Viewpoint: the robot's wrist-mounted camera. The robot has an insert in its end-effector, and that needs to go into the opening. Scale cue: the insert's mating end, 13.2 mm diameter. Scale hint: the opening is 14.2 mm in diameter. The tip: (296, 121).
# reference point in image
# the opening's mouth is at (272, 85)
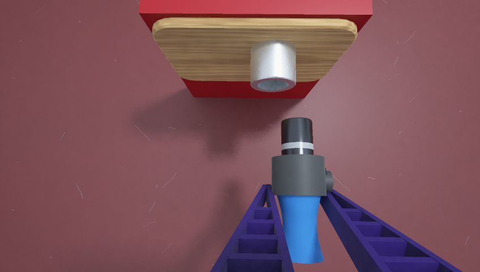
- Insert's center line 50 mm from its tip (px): (300, 244)
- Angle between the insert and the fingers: 64°
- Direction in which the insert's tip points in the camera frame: [0.02, -0.98, 0.22]
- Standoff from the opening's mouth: 17.7 mm
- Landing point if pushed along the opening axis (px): (295, 82)
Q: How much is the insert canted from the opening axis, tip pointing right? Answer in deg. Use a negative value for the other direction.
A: -1
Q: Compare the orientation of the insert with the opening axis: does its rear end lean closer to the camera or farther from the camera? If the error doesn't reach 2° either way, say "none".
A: Closer
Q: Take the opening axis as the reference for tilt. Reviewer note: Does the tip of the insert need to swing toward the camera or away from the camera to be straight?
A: The tip needs to swing 5° toward the camera.
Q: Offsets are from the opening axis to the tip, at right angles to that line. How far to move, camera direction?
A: 3.5 mm away from the camera.
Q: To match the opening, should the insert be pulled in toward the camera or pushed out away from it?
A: Pushed out
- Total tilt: 5°
